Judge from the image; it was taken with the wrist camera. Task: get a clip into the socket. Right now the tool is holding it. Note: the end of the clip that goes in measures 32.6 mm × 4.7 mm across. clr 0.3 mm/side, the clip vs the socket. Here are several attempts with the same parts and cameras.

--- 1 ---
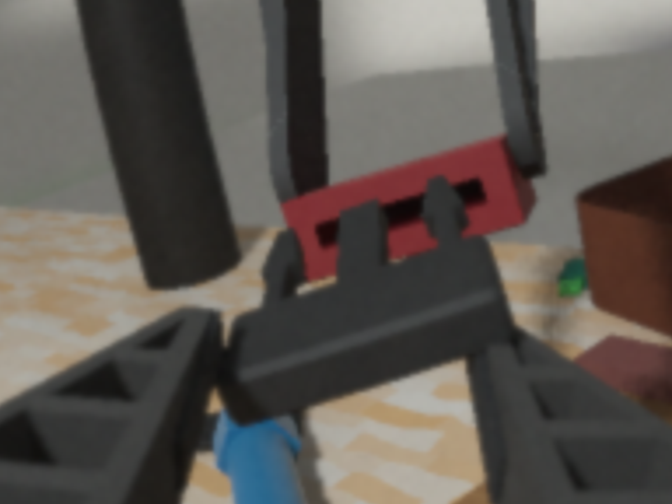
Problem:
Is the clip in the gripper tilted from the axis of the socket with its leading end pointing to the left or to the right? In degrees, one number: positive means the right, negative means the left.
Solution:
-13.6
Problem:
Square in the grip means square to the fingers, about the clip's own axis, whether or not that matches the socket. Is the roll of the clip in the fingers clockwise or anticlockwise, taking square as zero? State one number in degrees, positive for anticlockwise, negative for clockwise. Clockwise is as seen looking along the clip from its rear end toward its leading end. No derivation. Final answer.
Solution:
23.1
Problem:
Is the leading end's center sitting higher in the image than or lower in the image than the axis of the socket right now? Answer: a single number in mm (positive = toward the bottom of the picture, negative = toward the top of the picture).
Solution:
-3
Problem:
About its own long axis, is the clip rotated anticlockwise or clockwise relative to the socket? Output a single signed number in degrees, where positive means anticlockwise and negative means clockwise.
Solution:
1.3
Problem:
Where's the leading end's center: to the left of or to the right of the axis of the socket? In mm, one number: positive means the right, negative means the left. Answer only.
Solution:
-1
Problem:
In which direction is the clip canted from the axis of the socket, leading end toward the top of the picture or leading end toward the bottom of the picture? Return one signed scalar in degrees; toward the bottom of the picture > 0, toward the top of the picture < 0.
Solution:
-13.0
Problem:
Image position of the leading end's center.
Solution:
[364, 215]
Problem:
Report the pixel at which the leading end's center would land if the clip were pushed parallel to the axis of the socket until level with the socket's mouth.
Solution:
[392, 199]

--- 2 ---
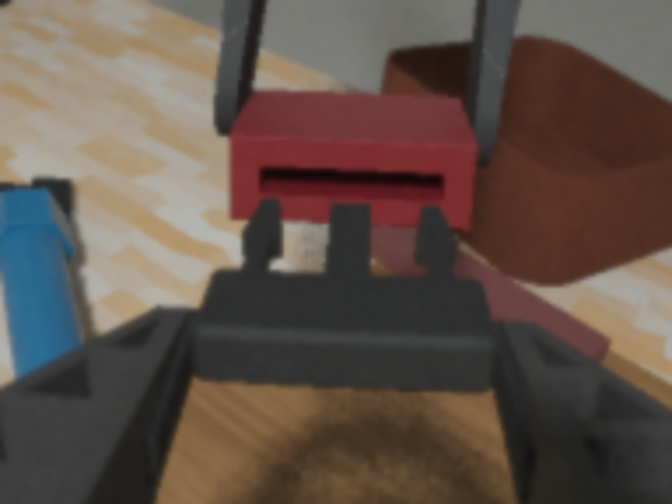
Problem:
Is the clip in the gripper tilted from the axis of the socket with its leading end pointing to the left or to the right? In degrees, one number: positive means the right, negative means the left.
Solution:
0.0
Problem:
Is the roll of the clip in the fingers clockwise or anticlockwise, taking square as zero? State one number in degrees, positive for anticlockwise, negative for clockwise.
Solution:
0.0
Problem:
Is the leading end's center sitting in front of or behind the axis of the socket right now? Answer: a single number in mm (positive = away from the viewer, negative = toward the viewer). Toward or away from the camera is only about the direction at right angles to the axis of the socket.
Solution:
0
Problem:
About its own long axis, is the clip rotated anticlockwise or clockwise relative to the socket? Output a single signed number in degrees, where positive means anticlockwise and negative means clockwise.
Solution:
0.0
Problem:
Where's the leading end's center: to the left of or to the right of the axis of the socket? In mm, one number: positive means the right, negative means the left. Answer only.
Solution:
0
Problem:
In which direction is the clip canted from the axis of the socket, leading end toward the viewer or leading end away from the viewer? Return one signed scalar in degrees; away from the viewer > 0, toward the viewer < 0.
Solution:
0.0
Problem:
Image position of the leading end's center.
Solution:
[350, 215]
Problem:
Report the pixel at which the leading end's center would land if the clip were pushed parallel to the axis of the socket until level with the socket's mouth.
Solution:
[351, 183]
